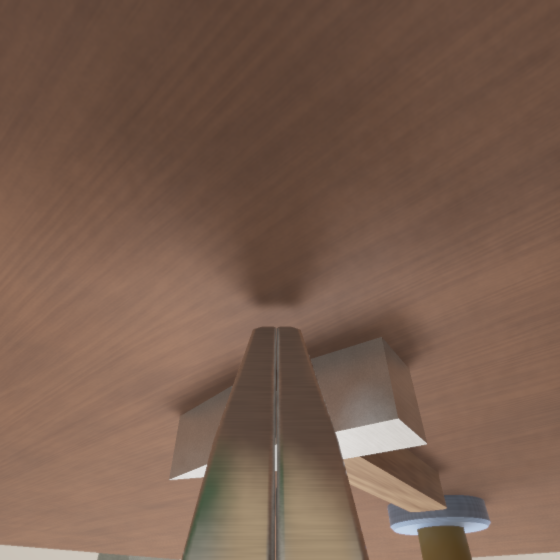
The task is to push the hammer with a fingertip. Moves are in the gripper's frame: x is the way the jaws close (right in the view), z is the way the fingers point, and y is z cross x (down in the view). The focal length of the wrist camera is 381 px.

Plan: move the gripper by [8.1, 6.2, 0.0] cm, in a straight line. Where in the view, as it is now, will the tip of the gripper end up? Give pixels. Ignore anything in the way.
[458, 406]

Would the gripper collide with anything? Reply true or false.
true
